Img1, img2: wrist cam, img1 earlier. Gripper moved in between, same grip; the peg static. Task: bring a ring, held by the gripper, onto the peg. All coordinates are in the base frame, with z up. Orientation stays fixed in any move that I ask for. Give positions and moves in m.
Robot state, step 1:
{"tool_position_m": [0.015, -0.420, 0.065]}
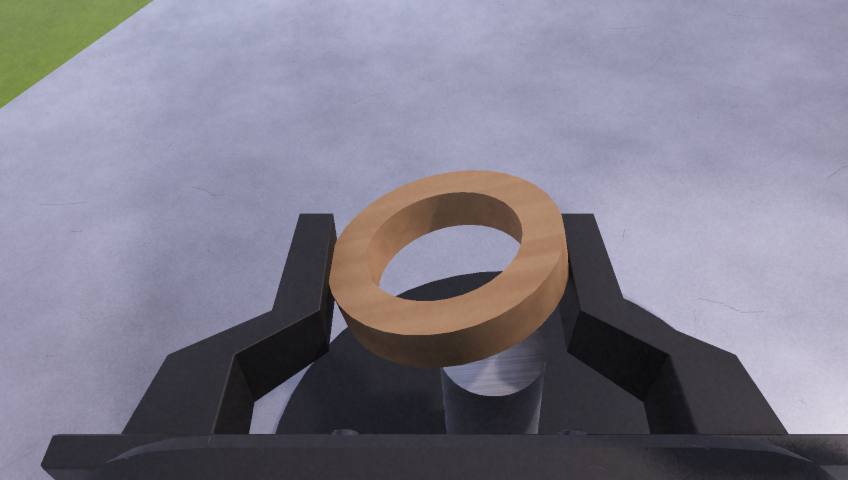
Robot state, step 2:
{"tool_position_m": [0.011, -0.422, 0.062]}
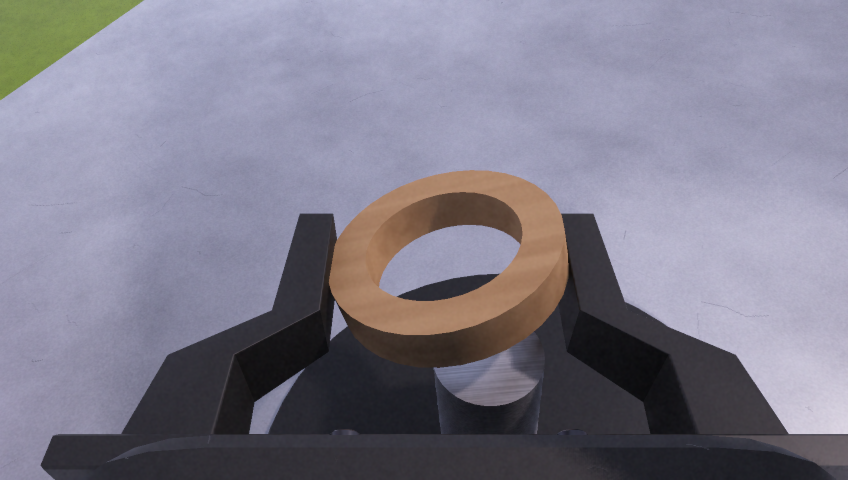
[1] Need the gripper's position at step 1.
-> [0.015, -0.420, 0.065]
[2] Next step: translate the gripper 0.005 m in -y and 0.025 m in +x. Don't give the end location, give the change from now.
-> [0.025, -0.005, 0.000]
